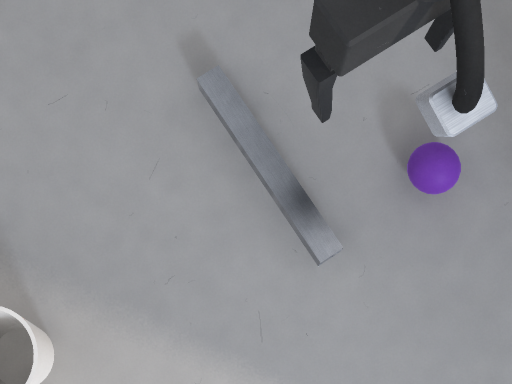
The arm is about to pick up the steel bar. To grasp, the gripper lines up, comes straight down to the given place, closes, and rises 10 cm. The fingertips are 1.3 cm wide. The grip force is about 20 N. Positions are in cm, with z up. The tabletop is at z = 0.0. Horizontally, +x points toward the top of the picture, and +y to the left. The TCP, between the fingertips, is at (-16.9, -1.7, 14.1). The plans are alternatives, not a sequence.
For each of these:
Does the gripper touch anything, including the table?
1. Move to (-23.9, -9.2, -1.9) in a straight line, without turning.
Yes
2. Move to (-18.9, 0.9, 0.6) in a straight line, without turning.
Yes
